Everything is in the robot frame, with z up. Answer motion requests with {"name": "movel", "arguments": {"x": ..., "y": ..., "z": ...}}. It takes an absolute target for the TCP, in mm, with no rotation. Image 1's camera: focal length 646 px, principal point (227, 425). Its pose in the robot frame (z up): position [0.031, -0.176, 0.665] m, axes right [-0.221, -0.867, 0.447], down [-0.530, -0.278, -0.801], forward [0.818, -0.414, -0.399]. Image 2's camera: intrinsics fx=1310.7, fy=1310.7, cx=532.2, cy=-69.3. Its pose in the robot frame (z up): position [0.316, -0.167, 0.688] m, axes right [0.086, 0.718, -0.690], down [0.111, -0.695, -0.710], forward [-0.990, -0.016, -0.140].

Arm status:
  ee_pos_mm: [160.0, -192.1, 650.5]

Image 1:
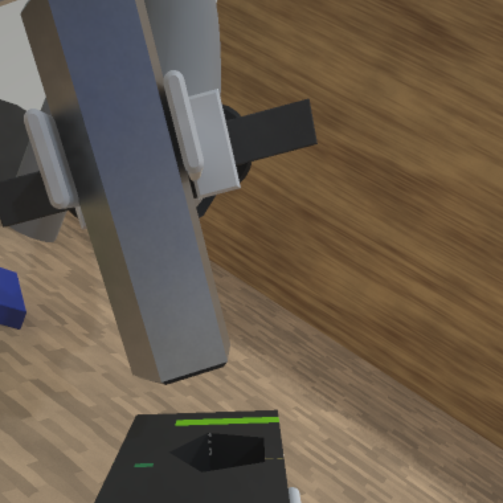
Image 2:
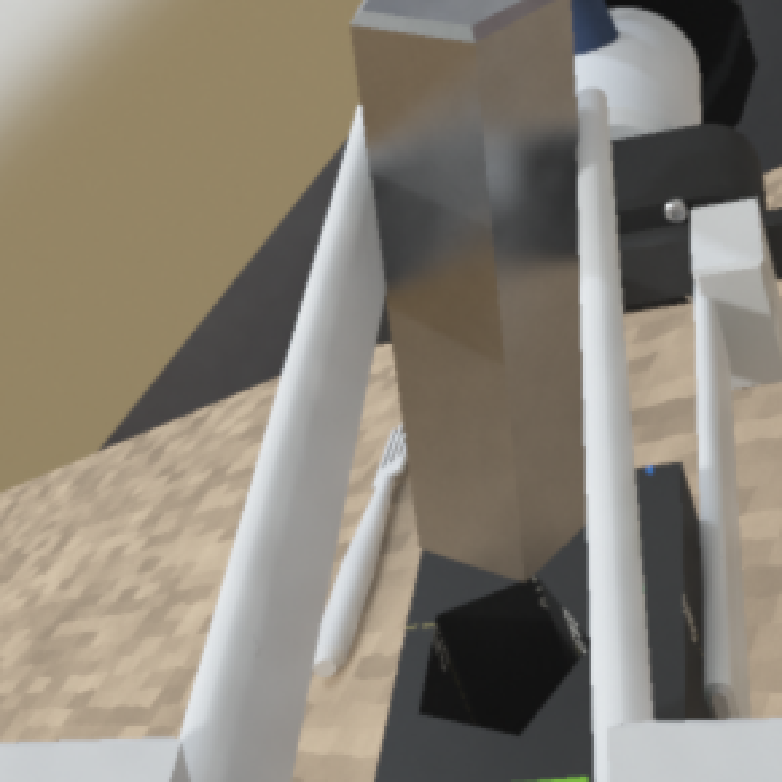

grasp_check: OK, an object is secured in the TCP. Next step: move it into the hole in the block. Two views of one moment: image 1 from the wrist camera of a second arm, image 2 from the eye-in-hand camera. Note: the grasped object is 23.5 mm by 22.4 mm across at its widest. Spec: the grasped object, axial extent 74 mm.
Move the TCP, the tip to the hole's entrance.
{"name": "movel", "arguments": {"x": 156.2, "y": -207.9, "z": 635.0}}
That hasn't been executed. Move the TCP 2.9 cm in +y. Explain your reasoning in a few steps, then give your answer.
Now at [160.0, -192.1, 650.5]
Move by [0.0, 29.0, 0.0]
x: 160.0 + 0.0 = 160.0
y: -192.1 + 29.0 = -163.1
z: 650.5 + 0.0 = 650.5
Answer: {"name": "movel", "arguments": {"x": 160.0, "y": -163.1, "z": 650.5}}
